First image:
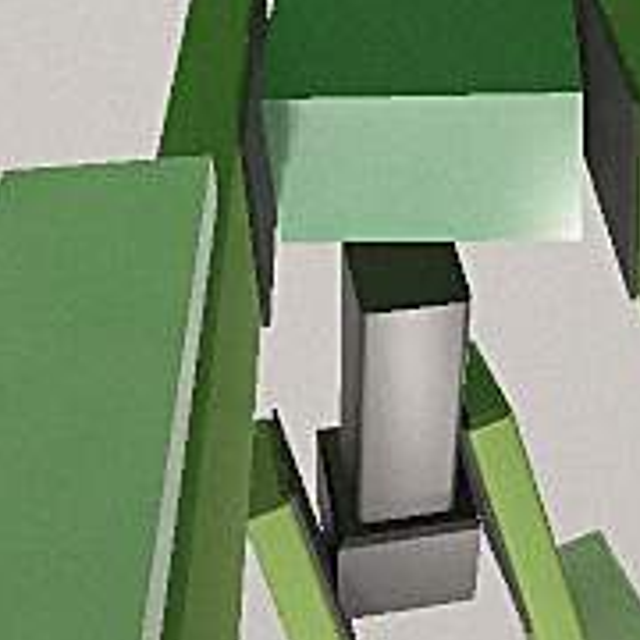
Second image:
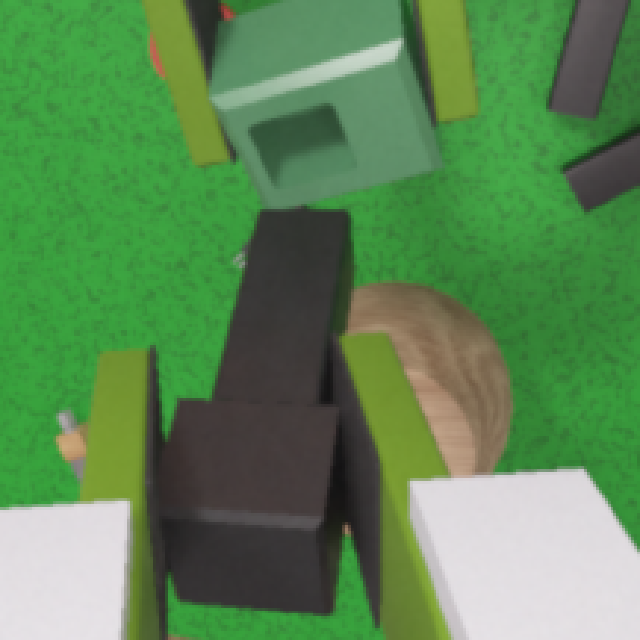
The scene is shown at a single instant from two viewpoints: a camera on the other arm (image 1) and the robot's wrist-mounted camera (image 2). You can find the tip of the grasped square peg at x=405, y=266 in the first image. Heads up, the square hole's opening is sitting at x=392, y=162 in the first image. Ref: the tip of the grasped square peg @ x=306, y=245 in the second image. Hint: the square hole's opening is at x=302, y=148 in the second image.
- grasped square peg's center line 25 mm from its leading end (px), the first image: x=399, y=394
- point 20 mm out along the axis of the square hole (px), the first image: x=403, y=268
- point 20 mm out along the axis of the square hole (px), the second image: x=302, y=228
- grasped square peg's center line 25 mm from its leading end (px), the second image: x=284, y=357
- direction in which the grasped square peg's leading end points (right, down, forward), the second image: [0.19, -0.71, 0.68]
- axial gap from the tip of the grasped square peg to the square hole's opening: 22.1 mm
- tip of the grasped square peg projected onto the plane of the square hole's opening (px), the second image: x=307, y=156
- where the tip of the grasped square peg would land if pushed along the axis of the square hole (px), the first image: x=393, y=150
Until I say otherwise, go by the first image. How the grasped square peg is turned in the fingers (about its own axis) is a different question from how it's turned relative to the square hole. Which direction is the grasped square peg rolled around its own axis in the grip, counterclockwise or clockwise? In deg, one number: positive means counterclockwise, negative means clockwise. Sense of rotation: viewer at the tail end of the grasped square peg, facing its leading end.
5
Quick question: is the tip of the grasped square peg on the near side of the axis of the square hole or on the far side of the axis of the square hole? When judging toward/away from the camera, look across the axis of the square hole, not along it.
far side
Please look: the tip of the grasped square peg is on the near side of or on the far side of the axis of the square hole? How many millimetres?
far side, 2.0 mm
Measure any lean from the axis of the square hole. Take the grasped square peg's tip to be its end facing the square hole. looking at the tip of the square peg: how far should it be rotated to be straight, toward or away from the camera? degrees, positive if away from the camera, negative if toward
-5°
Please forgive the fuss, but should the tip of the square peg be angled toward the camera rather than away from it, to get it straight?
Yes
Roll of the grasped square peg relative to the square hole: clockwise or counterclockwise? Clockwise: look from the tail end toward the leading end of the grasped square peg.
clockwise
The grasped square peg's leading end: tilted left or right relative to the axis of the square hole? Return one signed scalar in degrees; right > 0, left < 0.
6
